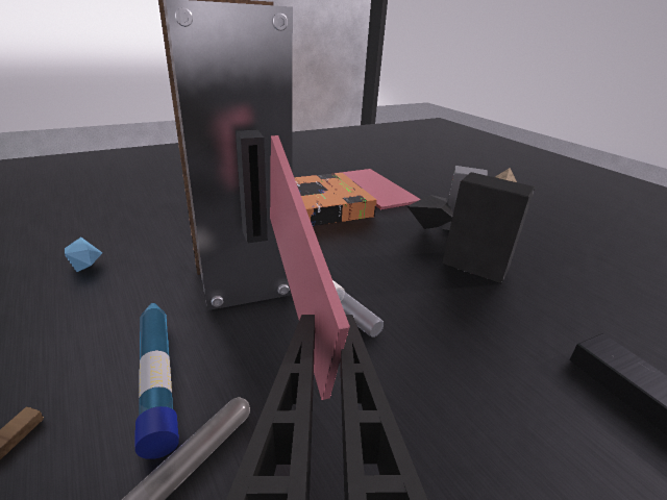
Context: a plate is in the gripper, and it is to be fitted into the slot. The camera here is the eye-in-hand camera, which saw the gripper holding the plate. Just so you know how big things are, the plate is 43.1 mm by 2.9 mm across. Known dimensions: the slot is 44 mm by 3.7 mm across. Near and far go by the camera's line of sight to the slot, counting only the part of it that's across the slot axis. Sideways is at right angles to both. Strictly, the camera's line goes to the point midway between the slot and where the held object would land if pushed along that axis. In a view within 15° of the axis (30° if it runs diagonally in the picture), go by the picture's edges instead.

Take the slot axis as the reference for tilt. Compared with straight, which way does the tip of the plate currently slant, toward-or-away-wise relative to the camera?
Toward the camera
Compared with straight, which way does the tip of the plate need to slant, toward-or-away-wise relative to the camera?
Away from the camera
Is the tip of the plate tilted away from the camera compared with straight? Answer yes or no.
no
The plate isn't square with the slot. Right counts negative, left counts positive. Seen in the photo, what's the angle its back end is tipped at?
10°
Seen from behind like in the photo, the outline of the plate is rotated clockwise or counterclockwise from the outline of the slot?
counterclockwise
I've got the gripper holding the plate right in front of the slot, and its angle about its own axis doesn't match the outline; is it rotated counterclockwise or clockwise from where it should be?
It's rotated 2° counterclockwise from where it should be.
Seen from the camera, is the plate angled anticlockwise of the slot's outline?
Yes
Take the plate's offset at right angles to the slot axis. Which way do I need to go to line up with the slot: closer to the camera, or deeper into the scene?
Deeper into the scene.
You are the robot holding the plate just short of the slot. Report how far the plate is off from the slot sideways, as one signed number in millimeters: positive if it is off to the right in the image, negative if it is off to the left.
+9.9 mm
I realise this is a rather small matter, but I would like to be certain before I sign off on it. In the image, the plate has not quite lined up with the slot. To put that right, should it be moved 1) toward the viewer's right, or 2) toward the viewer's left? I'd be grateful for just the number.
2
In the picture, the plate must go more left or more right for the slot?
More left
